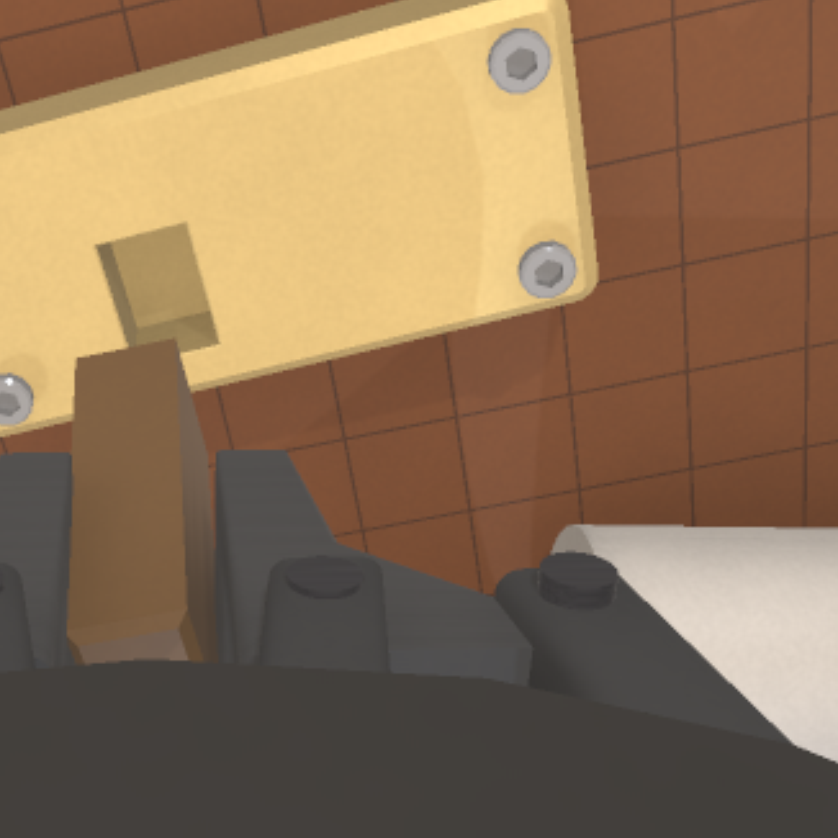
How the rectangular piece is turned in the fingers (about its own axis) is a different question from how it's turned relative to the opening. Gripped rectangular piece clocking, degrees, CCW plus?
+13.1°
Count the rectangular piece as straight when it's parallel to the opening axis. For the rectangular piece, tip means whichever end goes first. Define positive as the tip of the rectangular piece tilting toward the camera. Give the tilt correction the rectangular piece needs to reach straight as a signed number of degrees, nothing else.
-8.9
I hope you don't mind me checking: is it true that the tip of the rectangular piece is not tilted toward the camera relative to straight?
No
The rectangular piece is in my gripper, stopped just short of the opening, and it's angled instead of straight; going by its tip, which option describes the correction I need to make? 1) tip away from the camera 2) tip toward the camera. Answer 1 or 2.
1
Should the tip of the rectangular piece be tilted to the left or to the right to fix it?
The tip should be tilted to the right.
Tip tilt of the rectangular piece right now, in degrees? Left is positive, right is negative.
+3.0°
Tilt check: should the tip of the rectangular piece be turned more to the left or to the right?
right
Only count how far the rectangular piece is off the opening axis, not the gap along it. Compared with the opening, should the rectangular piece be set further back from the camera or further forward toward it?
Further back
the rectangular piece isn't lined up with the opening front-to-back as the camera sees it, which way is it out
forward, toward the camera
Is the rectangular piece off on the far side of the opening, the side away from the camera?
No
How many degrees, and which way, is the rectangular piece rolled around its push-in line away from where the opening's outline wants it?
2.4° clockwise.
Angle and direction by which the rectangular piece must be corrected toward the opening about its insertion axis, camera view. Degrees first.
2.4° counterclockwise
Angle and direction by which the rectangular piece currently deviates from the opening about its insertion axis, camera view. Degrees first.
2.4° clockwise
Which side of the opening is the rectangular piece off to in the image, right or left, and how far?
Left, 0.7 mm
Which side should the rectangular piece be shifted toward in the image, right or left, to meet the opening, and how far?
Right, 0.7 mm
